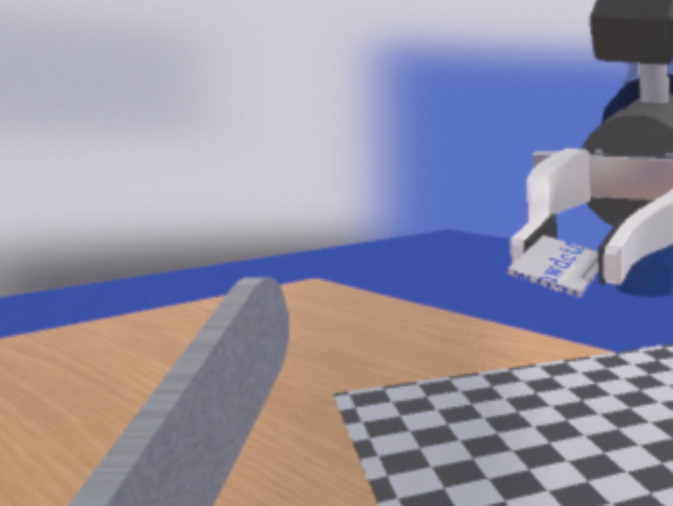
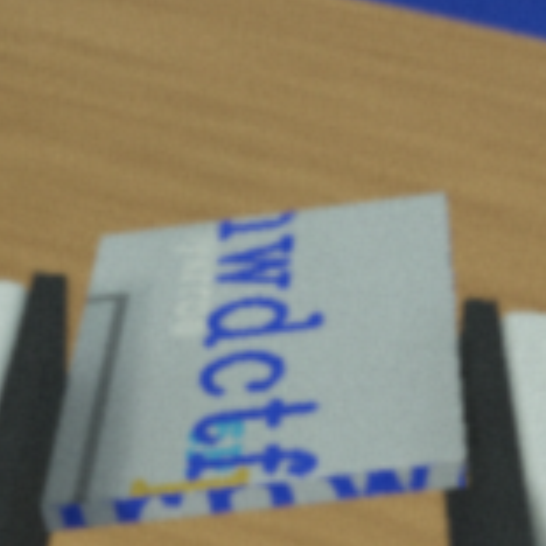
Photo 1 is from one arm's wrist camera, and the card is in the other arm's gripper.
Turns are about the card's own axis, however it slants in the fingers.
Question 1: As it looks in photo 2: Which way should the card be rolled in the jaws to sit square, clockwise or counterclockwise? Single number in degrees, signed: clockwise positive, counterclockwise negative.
12

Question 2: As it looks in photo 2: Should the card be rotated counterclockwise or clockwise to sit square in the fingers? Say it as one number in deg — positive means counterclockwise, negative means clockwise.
-12
